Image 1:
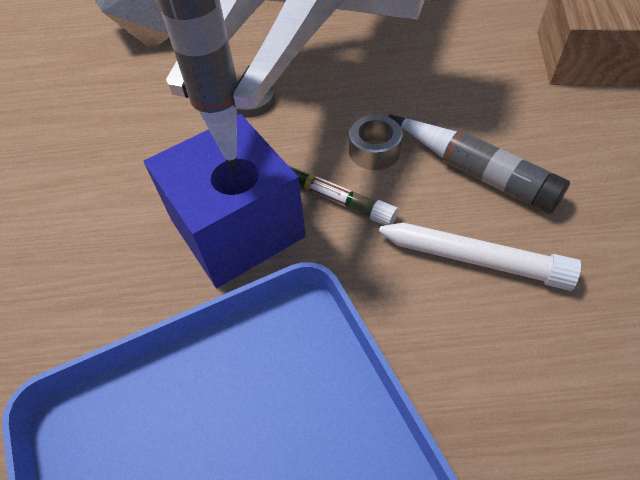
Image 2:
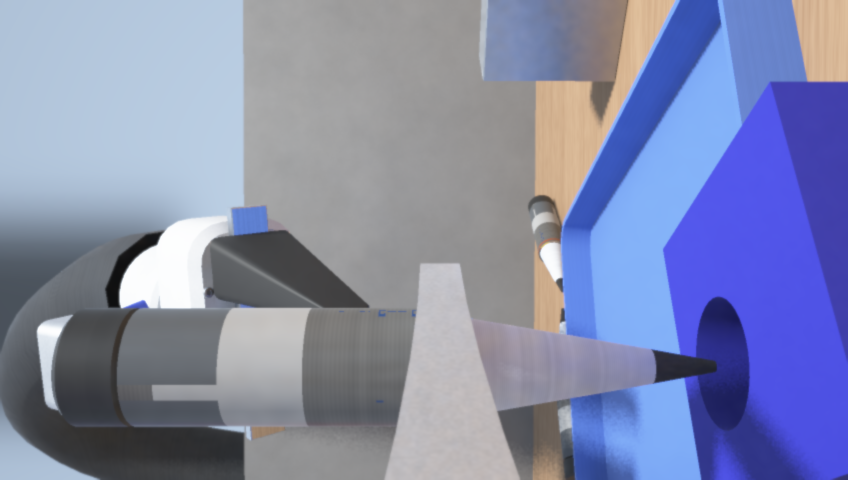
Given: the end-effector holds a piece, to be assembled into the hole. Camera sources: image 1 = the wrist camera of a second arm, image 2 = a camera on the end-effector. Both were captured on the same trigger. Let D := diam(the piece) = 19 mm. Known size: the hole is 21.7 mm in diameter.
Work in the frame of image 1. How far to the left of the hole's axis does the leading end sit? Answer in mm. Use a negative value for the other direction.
-0.6
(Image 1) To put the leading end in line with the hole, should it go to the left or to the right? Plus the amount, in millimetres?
Left, 0.6 mm
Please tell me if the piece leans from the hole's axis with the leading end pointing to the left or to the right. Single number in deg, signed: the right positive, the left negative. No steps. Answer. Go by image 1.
0
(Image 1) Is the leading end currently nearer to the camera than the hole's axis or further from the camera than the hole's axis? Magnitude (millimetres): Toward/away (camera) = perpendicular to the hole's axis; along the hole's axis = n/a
Further, 1.0 mm
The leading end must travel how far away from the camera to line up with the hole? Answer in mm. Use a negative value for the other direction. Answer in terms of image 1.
-1.0
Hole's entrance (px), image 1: x=234, y=176
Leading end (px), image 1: x=235, y=172
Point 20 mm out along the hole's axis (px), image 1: x=225, y=143
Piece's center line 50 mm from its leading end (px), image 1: x=210, y=78
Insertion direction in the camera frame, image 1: [0.06, 0.57, 0.82]
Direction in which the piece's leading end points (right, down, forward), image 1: [0.06, 0.57, 0.82]
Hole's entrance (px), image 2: x=720, y=362
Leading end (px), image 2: x=714, y=366
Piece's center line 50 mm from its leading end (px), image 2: x=408, y=366
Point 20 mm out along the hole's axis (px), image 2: x=598, y=362
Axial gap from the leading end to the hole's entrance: 1.4 mm
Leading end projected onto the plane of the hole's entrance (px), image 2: x=723, y=366
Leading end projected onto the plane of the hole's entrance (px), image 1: x=235, y=174
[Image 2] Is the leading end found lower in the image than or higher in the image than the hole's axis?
Lower
